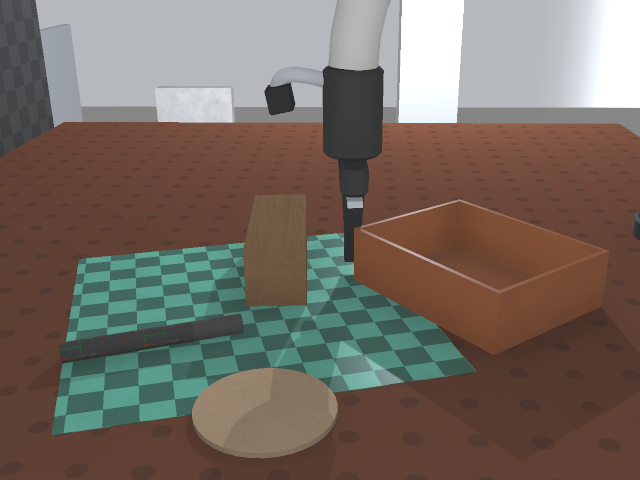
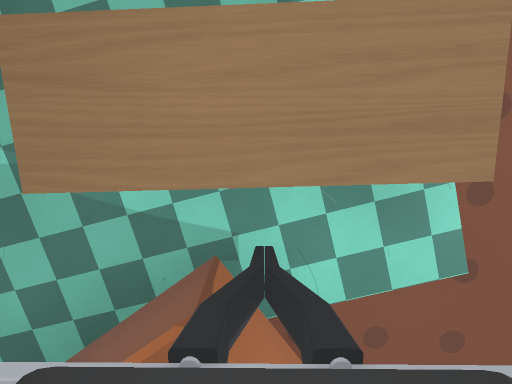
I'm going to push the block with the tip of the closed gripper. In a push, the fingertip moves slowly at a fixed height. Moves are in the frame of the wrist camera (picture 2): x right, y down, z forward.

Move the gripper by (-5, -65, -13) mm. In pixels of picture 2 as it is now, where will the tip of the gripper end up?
(254, 118)

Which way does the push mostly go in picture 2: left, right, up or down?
up

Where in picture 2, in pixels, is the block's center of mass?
(253, 106)

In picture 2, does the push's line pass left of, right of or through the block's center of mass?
Through it

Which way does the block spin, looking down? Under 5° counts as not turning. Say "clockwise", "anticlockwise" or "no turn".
no turn
